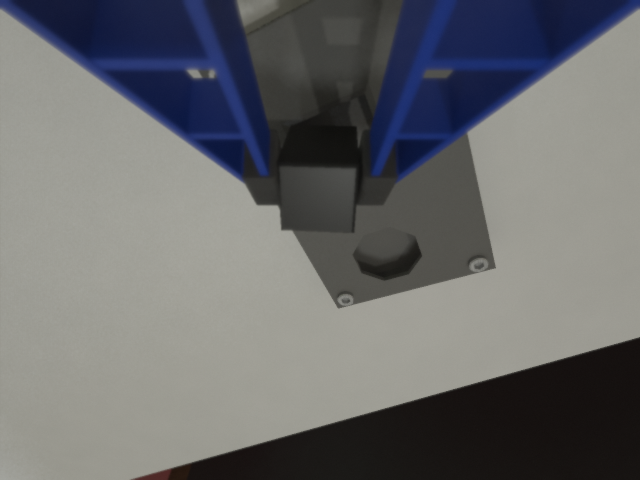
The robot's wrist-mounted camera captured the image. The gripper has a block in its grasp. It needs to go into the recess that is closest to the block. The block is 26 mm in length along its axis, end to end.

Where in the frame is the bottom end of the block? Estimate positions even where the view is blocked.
(323, 155)
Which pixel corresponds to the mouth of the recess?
(341, 148)
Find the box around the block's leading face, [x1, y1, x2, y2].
[294, 126, 354, 182]
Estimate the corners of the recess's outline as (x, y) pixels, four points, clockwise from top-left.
(289, 127), (365, 95), (391, 167), (321, 193)
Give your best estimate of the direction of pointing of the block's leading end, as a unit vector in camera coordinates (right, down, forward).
[0.06, -0.58, 0.81]
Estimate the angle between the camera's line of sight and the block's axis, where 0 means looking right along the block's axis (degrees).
23°
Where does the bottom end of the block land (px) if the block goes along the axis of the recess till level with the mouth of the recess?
(324, 151)
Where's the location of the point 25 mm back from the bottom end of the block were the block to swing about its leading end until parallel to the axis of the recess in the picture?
(317, 200)
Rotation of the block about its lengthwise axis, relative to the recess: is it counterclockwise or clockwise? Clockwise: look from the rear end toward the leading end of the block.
clockwise
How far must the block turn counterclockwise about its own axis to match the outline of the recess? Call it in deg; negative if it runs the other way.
+24
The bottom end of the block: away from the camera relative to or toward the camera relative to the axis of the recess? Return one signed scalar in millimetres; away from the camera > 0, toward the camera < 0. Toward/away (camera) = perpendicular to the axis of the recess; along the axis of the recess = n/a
+1.2
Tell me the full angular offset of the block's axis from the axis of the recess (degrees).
1°
